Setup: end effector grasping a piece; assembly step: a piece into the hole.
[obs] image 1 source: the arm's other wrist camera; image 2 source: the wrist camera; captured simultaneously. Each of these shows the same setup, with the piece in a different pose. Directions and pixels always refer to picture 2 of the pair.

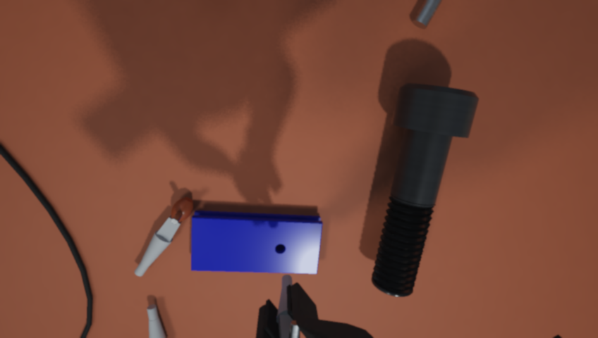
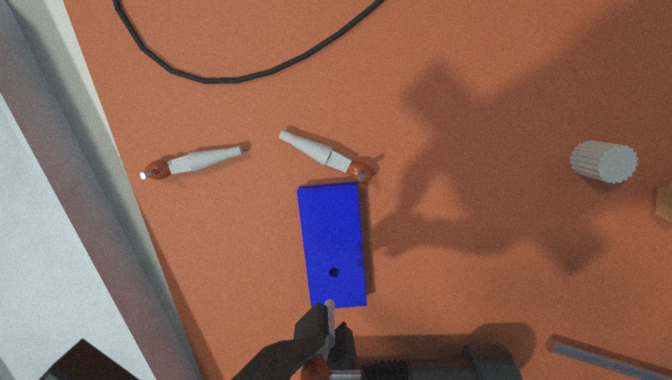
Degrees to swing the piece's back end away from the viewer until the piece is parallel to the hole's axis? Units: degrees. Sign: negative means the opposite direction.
1
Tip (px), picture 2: (330, 303)
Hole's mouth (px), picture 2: (334, 272)
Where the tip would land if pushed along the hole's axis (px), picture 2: (331, 276)
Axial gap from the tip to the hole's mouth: 22 mm

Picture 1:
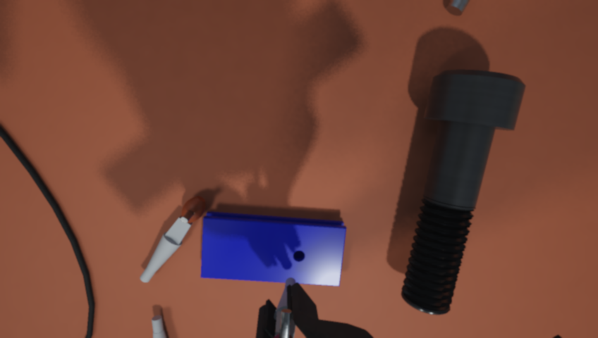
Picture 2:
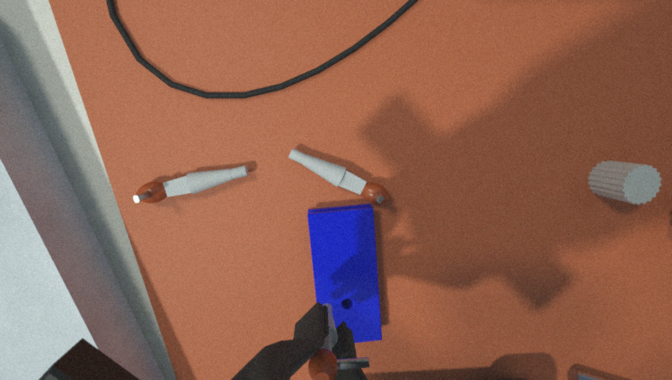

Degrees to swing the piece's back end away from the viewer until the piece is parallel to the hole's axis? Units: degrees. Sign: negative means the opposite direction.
5
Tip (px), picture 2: (327, 308)
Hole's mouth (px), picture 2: (347, 304)
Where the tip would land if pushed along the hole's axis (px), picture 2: (326, 299)
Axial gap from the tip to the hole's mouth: 7 mm

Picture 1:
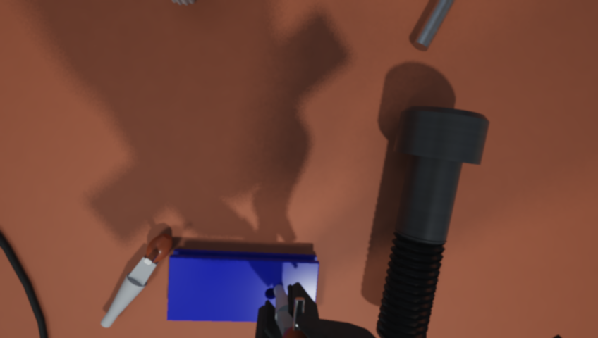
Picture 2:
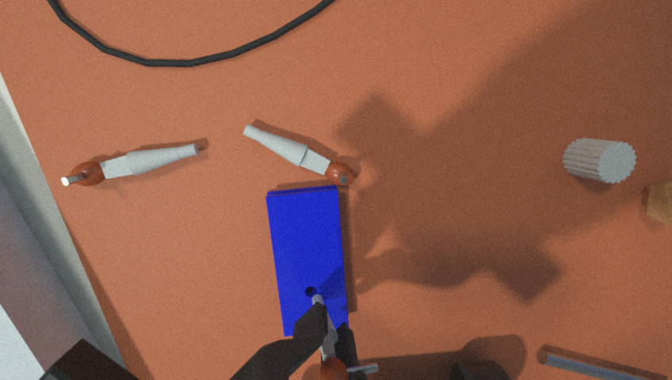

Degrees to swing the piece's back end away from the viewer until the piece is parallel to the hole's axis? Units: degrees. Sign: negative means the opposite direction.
-5
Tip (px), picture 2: (317, 298)
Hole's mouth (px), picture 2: (311, 292)
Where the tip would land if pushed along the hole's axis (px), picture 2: (317, 298)
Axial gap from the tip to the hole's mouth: 0 mm

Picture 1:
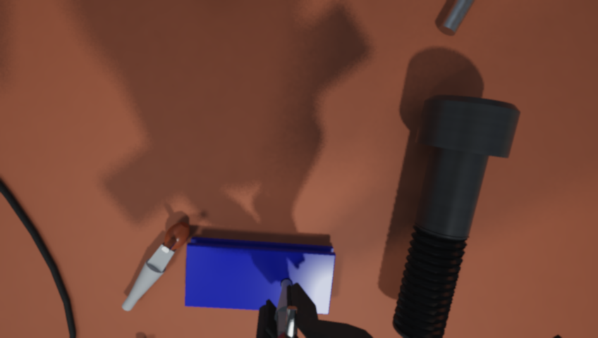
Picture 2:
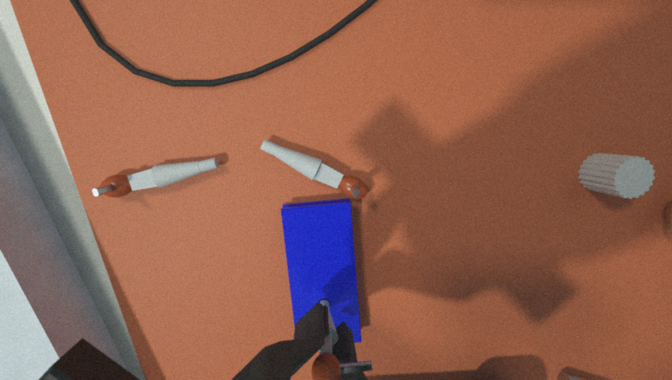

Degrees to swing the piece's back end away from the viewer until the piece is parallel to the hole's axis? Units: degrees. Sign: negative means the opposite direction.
0
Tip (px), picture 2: (324, 304)
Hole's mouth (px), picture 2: (324, 304)
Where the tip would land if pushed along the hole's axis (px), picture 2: (324, 304)
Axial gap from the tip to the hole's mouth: 0 mm

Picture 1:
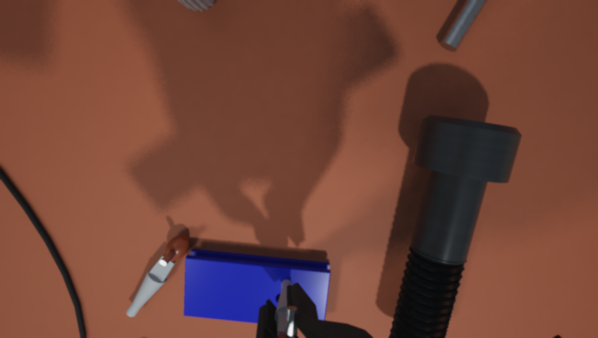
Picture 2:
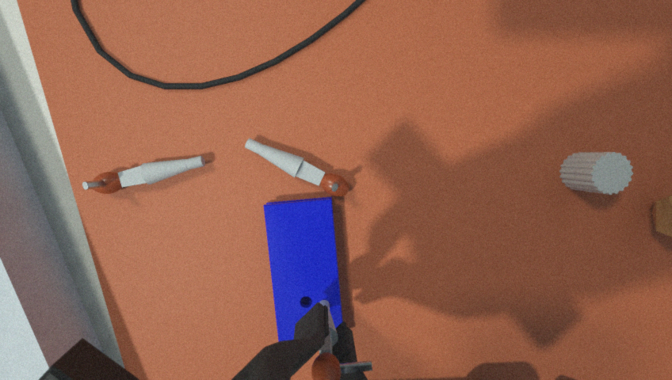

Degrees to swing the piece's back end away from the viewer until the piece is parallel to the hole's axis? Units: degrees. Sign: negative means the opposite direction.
-4
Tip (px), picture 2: (324, 304)
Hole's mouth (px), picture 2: (306, 302)
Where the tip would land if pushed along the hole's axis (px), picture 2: (324, 304)
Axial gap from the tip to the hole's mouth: 0 mm

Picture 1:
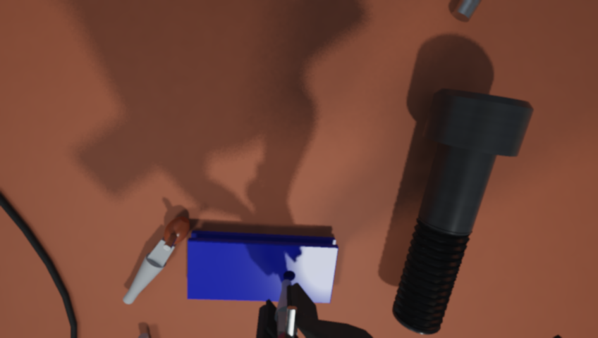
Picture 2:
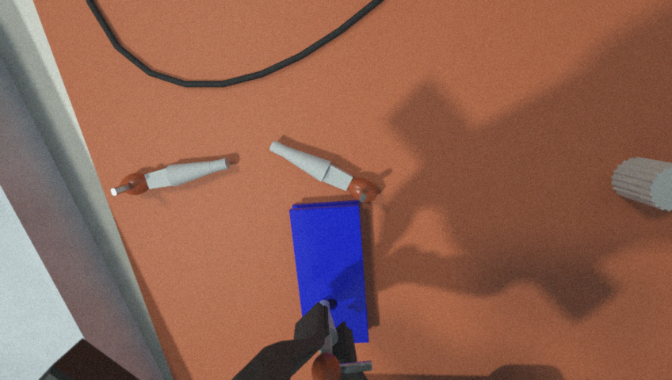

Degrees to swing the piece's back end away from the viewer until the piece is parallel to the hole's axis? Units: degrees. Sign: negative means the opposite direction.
4
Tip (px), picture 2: (324, 304)
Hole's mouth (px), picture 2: (331, 304)
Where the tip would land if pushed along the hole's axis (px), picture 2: (324, 302)
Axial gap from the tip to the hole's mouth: 1 mm
